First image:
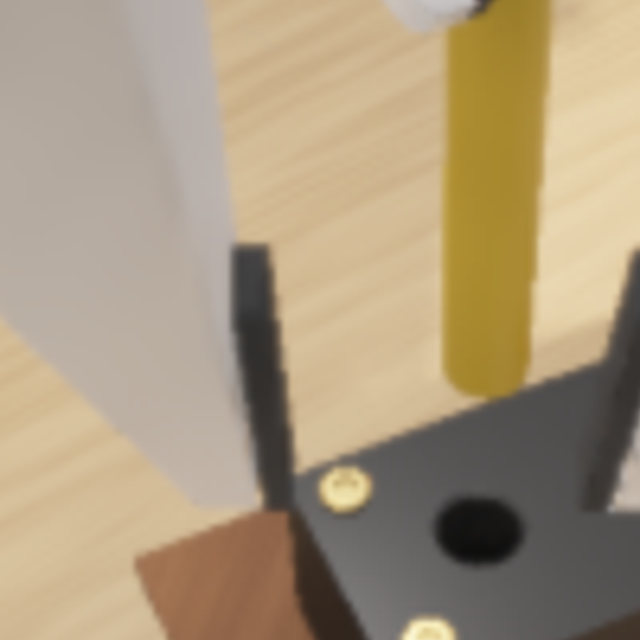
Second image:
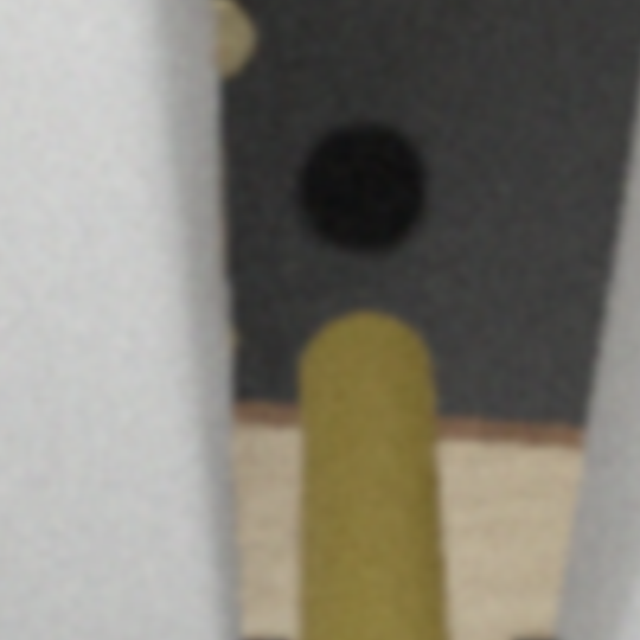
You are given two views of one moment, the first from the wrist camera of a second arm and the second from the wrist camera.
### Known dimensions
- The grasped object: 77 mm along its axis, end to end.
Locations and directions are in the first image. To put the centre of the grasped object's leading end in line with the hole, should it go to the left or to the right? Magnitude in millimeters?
0 mm
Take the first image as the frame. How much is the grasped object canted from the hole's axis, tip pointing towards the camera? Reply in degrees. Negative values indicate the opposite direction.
0.1
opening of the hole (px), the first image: (479, 528)
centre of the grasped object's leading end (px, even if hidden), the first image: (485, 370)
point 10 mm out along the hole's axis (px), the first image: (481, 477)
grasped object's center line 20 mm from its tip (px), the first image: (490, 236)
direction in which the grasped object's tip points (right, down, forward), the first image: [0.02, 0.48, 0.88]
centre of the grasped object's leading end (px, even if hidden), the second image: (366, 372)
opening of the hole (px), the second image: (363, 194)
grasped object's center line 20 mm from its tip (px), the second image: (371, 521)
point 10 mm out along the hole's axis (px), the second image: (366, 250)
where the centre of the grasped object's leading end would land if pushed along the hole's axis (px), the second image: (360, 196)
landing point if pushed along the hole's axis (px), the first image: (477, 530)
